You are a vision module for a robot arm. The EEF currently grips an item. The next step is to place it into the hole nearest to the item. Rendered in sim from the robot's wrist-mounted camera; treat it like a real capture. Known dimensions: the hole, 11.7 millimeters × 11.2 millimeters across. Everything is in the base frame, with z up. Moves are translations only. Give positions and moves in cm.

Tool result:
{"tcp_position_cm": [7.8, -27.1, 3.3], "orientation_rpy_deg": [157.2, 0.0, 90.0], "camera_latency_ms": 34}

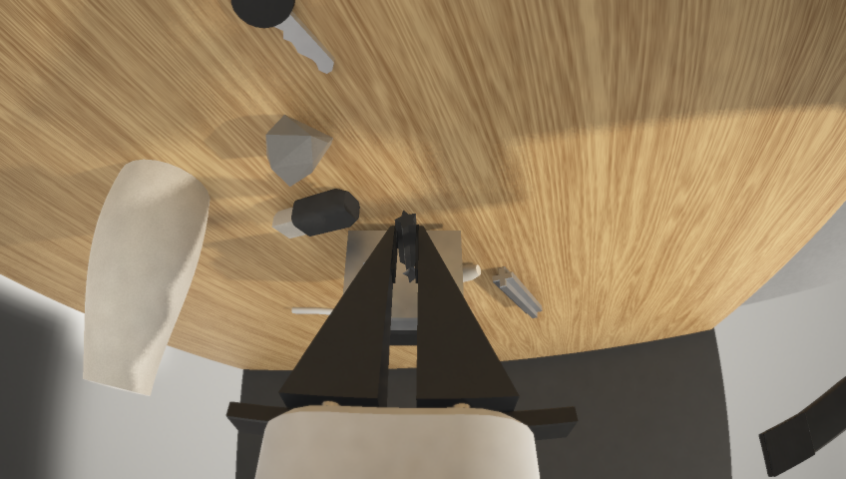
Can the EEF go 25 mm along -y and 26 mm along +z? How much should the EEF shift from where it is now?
[0.0, -2.5, 2.6]
